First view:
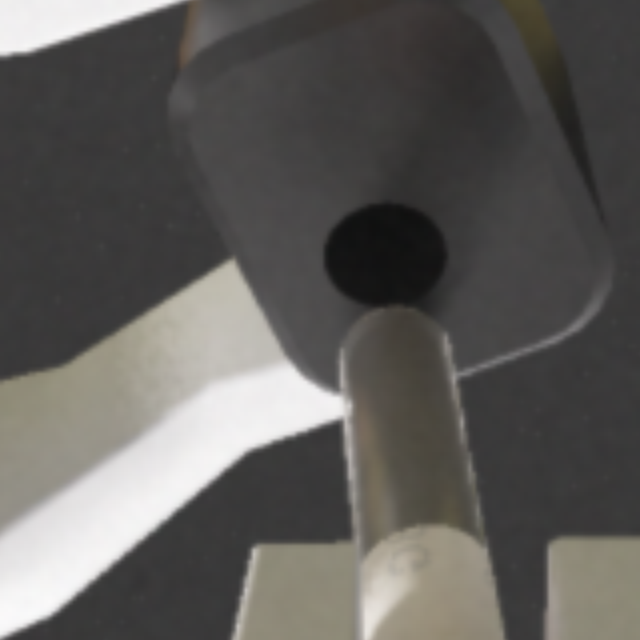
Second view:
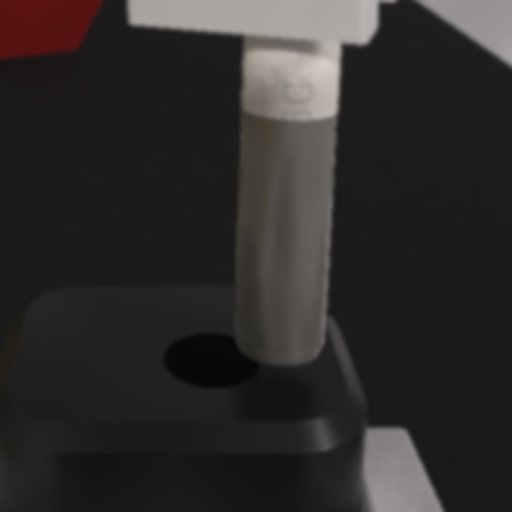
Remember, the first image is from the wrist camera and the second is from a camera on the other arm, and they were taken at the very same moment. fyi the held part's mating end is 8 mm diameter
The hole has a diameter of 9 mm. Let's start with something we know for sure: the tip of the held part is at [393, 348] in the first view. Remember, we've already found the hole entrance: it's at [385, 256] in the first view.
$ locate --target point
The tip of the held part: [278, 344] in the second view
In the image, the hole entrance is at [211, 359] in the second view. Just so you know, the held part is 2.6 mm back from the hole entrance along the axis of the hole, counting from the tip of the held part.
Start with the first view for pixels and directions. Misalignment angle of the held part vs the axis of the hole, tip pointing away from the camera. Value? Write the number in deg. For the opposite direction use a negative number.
0

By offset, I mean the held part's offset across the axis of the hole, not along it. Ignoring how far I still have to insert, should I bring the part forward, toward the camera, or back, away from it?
I should bring it forward.

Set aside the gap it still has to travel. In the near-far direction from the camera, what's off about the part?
It's too far from the camera.

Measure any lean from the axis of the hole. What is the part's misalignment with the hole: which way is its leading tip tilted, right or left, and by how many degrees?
Left, 4 degrees
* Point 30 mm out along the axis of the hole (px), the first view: [394, 575]
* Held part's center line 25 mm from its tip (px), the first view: [430, 622]
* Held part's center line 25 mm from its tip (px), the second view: [290, 71]
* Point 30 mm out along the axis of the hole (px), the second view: [216, 42]
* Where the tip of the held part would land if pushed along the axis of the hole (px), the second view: [277, 371]
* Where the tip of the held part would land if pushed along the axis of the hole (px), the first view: [392, 325]
